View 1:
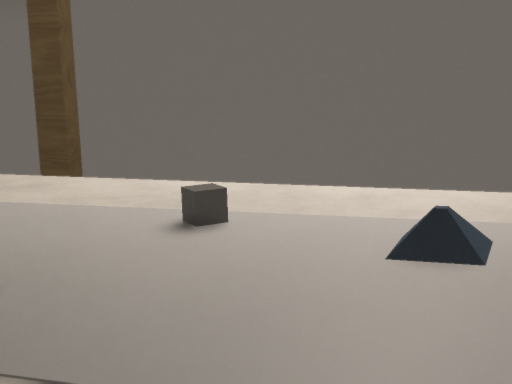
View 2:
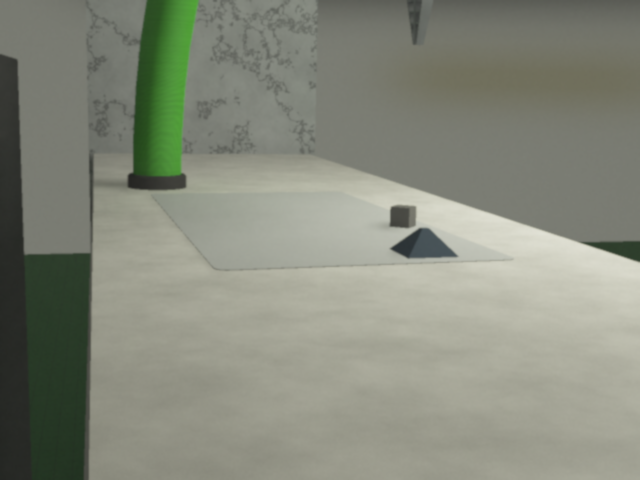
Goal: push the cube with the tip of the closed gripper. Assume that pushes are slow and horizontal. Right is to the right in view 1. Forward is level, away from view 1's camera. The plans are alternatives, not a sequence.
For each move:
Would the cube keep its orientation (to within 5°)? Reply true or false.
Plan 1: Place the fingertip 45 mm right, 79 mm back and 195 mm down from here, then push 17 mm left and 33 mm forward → false
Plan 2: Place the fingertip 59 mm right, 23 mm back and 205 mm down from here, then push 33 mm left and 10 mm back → false
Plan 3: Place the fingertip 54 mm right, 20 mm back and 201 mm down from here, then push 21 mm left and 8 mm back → false
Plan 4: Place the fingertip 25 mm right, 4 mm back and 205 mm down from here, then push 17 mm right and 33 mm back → false
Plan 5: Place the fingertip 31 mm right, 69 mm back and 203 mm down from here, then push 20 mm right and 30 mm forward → false
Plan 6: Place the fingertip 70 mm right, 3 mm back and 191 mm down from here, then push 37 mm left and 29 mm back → false
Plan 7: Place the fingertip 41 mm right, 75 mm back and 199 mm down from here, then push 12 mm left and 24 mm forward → false
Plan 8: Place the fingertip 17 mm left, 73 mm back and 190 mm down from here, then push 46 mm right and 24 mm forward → false
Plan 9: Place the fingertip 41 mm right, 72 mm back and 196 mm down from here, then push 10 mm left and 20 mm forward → false
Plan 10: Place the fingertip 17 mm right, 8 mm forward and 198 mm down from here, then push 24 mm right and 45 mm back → false
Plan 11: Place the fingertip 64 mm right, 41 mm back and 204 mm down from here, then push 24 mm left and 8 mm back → false
